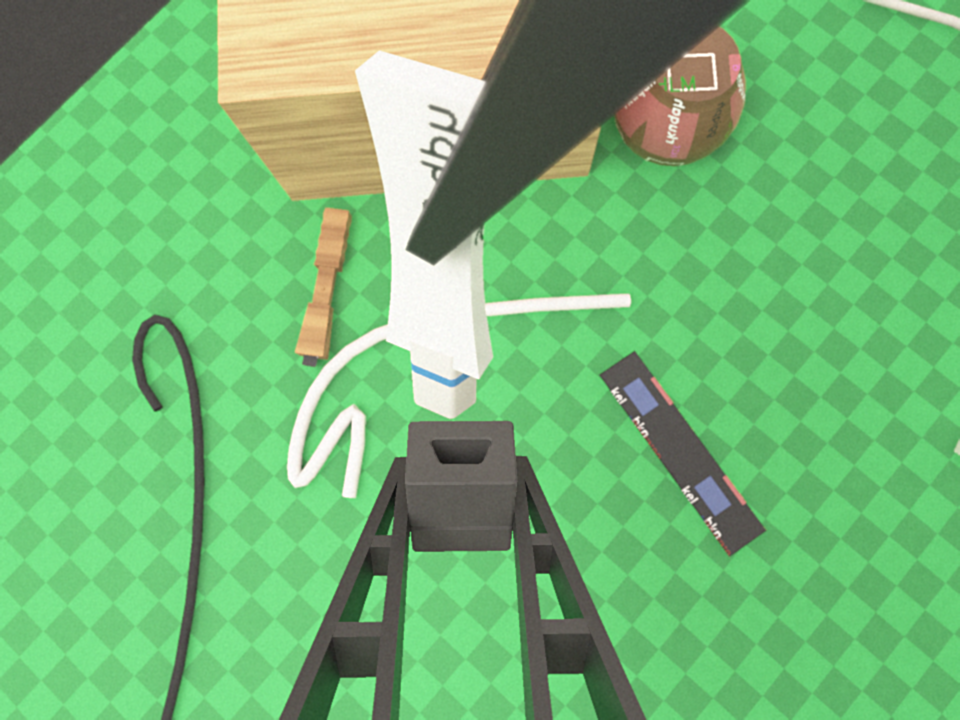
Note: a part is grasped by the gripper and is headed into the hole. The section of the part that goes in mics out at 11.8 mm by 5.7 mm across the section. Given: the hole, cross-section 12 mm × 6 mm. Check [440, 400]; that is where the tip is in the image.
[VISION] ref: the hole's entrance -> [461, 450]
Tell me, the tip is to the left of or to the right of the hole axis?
left
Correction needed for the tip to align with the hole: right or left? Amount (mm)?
3.7 mm right
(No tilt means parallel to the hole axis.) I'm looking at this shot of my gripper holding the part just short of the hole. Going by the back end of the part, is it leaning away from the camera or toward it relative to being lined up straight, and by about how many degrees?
Toward the camera, 4.5°
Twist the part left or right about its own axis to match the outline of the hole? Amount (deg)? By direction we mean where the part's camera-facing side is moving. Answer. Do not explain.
27.8° right
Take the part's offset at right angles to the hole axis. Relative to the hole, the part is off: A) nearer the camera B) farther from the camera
A
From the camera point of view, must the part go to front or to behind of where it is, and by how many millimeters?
To behind, 0.7 mm
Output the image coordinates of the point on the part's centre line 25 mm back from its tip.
[438, 305]
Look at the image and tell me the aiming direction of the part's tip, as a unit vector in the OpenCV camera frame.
[-0.03, 0.63, 0.78]
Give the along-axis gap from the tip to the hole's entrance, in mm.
16.2
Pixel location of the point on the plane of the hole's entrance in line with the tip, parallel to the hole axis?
[442, 453]
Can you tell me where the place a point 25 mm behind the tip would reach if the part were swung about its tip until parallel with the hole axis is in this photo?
[436, 296]
